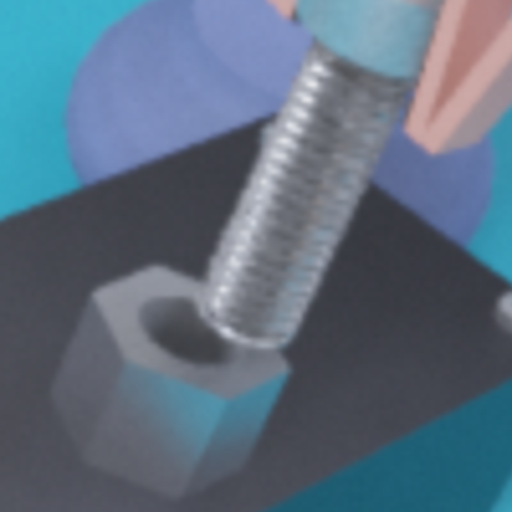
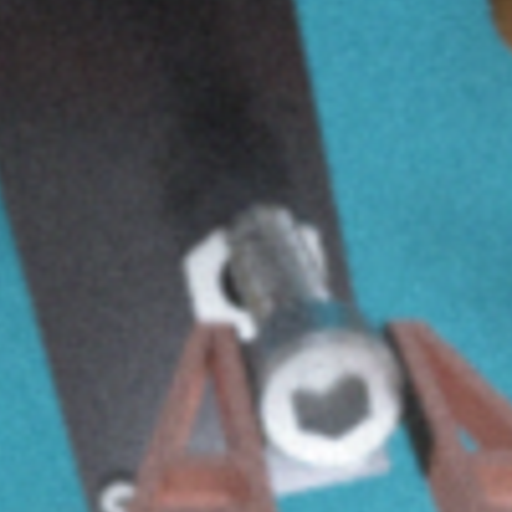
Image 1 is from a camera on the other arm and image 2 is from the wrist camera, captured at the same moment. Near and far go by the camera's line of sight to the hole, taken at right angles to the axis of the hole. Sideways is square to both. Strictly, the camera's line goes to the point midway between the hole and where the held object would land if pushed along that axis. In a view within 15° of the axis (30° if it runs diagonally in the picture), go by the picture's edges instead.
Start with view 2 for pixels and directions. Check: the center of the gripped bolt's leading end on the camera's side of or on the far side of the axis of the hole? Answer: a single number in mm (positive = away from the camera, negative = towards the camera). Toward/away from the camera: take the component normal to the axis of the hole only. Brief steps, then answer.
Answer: View 2: tip at [262, 240], hole at [257, 279]
View 1: tip at [243, 316], hole at [190, 330]
Let g be the gap along the axis, d the offset away from view 2's camera, and s the offset to the right in view 2
s ≈ 2.5 mm
In view 2 it looks -4.4 mm out along the axis: 0.45 g + 0.89 d - 0.01 s = -4.4
In view 1 it looks 3.3 mm out along the axis: 0.84 g - 0.52 d - 0.16 s = 3.3
Solving: g = 1.0 mm, d = -5.4 mm
Answer: -5.4
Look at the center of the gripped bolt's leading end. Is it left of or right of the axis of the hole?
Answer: Right
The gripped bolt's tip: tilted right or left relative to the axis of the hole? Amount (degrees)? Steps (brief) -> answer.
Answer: Tip at [262, 240]
30 mm back along its center line: [308, 350]
If it were straight, that would be at [308, 350]
The difference has a component of 0.0 px left
At about 9.36 px/mm, that's 0.0 / 9.36 = 0.0 mm
Its rear end leans asin(0.0 / 30) = 0° that way
Answer: 0 degrees
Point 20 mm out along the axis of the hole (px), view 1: [268, 162]
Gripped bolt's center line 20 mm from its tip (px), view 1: [322, 149]
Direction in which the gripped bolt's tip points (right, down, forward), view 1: [-0.23, 0.79, 0.57]
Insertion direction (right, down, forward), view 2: [0.01, -0.31, 0.95]
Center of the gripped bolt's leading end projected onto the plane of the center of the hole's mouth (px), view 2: [261, 237]
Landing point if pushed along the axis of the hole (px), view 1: [239, 325]
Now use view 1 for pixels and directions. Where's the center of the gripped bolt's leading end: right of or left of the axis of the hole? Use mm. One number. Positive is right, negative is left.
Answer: +3.9
